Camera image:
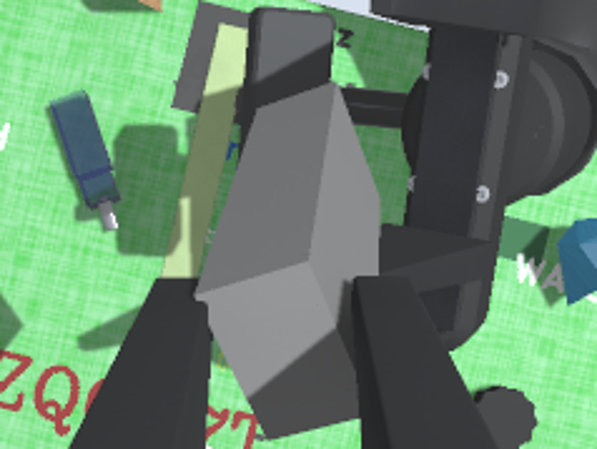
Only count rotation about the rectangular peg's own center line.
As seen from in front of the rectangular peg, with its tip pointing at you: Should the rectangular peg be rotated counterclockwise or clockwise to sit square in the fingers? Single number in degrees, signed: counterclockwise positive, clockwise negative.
21
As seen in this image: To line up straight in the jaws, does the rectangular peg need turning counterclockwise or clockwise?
clockwise
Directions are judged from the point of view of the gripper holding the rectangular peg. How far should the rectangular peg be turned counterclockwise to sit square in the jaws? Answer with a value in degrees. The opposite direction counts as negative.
-21
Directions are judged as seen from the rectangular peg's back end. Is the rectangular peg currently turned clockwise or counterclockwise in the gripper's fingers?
counterclockwise
